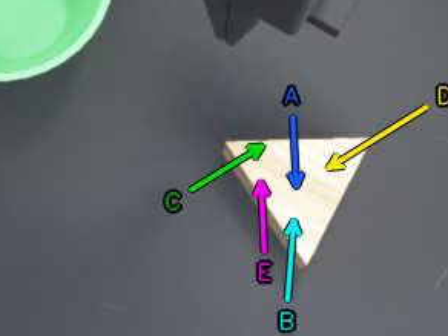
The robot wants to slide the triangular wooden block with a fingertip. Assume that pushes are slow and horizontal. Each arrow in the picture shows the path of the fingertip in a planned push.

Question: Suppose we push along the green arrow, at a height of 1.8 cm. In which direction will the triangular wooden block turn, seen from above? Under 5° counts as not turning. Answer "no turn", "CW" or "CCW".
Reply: CW
